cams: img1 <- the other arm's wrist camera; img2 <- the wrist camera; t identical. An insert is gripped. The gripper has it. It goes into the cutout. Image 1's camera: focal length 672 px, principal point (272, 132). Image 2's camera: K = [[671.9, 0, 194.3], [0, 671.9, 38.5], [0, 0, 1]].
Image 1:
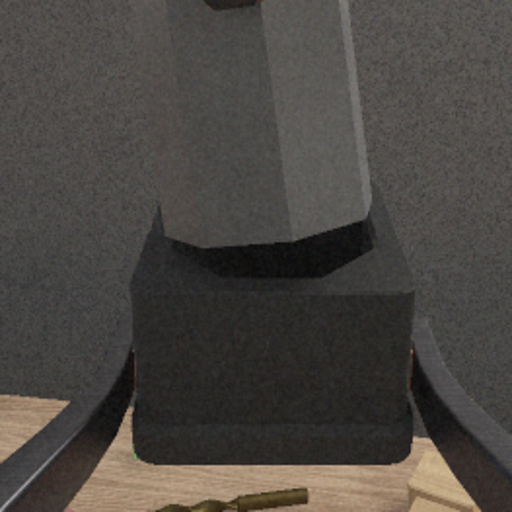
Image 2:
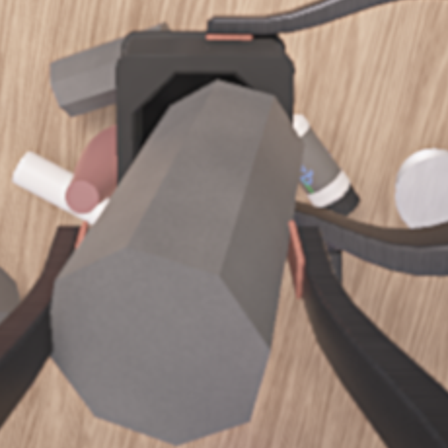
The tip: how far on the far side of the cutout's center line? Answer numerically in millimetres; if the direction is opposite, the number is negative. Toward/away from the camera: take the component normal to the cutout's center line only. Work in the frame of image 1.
-7.2
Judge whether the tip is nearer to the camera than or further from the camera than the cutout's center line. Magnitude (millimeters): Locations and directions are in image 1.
nearer, 7.2 mm
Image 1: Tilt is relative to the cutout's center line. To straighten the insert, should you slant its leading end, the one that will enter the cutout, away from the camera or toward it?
away
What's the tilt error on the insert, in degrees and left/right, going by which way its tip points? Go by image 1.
7.7° right
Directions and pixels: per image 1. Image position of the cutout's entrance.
(272, 225)
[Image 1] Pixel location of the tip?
(271, 217)
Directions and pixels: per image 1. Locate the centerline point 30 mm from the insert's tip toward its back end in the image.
(250, 64)
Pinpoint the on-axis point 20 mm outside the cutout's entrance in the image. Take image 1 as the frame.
(272, 134)
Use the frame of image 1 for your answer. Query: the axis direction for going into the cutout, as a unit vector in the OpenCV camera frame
[0.00, 0.95, 0.32]
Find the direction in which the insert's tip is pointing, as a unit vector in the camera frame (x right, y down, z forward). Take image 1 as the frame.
[0.13, 0.99, 0.09]
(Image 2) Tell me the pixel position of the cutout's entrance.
(204, 142)
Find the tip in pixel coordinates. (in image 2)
(231, 149)
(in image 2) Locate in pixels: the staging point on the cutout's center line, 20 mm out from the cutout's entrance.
(206, 167)
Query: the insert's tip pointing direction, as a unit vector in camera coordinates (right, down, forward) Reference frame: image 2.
[0.22, -0.29, 0.93]
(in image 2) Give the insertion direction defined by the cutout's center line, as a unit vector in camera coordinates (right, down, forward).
[-0.01, -0.17, 0.99]
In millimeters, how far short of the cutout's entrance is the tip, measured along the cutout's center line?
5.4 mm
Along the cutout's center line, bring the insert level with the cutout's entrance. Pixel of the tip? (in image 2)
(229, 143)
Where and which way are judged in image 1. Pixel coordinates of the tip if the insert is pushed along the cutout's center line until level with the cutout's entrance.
(271, 241)
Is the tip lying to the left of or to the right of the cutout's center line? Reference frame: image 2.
right
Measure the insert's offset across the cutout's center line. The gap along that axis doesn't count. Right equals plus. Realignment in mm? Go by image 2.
-7.2 mm
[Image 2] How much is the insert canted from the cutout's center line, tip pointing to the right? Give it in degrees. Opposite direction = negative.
14.2
